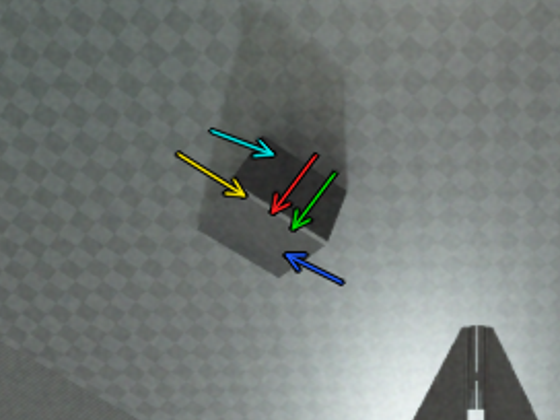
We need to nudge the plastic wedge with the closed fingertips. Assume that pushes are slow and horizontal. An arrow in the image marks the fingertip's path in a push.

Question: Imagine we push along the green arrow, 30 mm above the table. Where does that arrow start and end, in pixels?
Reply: From (334, 173) to (293, 228)

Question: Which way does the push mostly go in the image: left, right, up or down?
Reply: down

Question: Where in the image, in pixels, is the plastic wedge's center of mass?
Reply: (272, 212)

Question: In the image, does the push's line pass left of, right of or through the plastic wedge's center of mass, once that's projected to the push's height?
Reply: Right of it

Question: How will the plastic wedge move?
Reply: It slides, and turns clockwise by about 15° (seen from above).
